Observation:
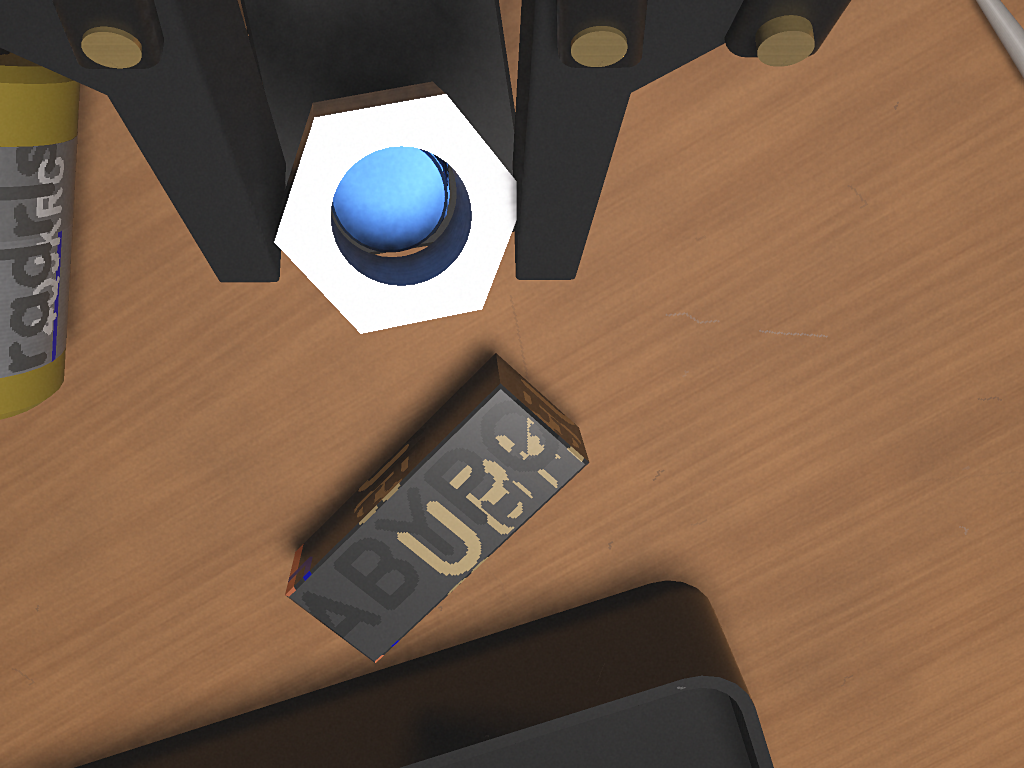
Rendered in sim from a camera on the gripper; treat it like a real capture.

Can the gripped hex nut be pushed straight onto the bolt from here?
No. Swing the gripped hex nut's tail end 7 deg to the left, pivoting on its leading end. Shift the gripped hex nut 0.7 mm to the left and 0.8 mm toward the bottom of the picture. Then guide it straight on.
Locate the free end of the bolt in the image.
(388, 195)
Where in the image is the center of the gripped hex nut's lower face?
(392, 194)
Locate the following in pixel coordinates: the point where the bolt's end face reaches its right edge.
(444, 195)
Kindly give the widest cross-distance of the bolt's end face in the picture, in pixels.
113
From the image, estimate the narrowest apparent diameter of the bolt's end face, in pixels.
109
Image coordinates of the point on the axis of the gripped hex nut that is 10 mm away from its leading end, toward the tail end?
(399, 211)
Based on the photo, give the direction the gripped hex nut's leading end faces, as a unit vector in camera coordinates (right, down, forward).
[-0.17, -0.36, 0.92]
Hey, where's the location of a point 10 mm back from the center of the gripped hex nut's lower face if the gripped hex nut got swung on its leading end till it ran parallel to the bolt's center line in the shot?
(389, 210)
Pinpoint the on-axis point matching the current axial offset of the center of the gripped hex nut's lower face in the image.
(387, 200)
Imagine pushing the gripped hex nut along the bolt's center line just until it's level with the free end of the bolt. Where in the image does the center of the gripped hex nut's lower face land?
(393, 189)
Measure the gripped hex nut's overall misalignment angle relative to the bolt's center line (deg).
7
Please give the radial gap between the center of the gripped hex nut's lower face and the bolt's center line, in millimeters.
1.1
